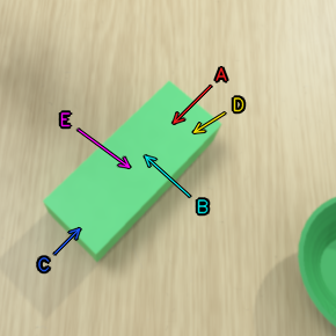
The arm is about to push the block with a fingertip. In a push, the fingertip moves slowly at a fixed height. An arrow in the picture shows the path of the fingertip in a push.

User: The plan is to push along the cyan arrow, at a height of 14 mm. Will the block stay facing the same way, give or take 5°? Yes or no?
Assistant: No
